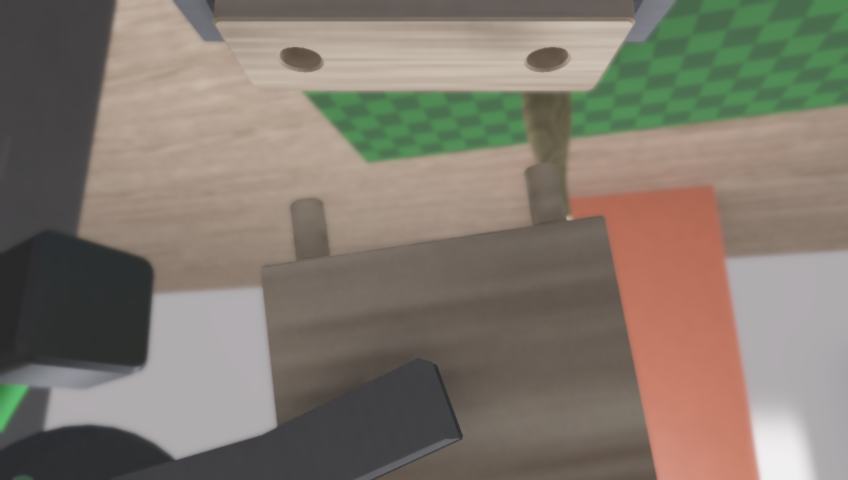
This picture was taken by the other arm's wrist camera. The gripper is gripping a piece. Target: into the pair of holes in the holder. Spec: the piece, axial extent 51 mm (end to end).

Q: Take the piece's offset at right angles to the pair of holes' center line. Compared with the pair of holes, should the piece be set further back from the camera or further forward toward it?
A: Further forward
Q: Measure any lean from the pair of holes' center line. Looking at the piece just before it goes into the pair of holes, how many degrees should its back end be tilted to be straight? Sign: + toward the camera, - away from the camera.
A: +4°
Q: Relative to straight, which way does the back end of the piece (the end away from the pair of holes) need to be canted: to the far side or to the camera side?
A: Camera side
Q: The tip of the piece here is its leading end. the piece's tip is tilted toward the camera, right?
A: yes
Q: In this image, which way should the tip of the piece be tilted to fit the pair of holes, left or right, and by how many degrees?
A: Right, 8 degrees
